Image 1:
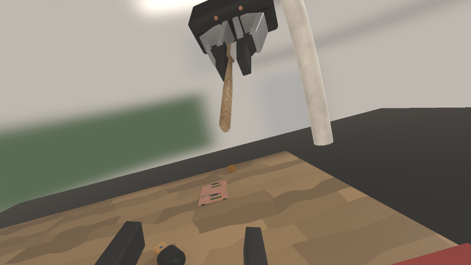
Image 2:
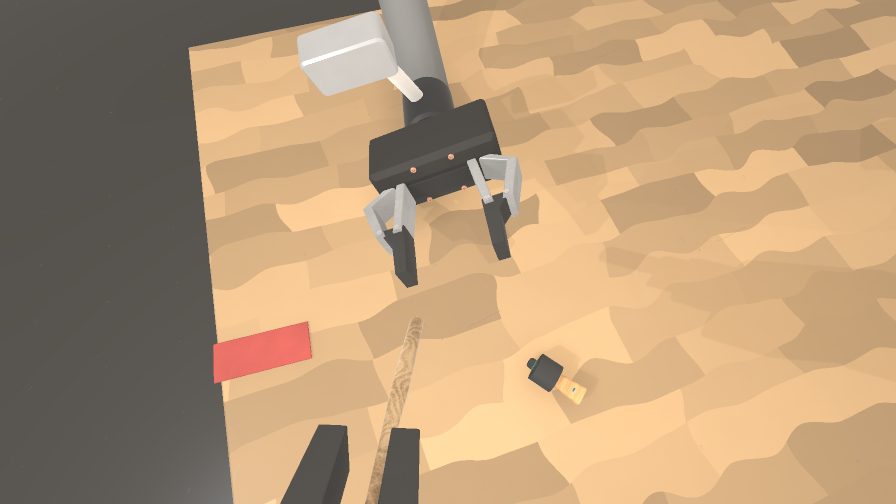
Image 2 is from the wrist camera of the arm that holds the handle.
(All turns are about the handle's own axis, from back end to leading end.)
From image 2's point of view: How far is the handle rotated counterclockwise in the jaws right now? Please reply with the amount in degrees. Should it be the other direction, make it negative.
-8
